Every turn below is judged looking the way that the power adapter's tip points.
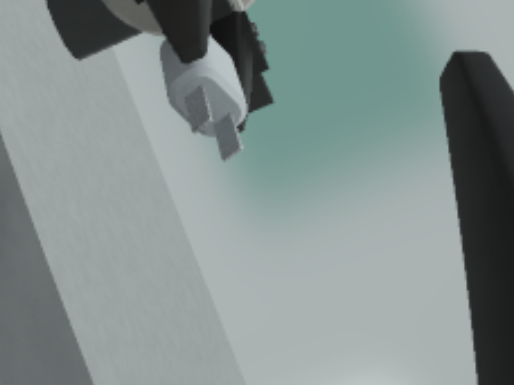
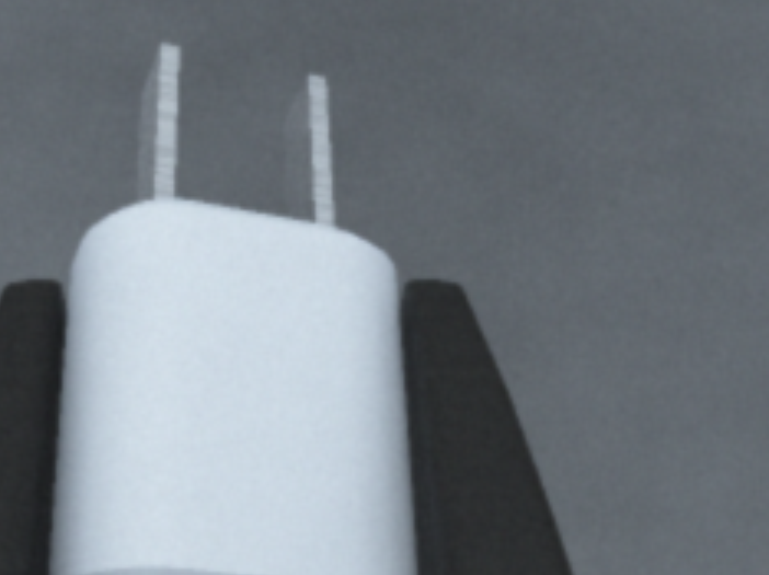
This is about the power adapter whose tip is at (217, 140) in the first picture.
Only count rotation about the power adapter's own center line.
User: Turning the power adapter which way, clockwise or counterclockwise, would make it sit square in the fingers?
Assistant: counterclockwise
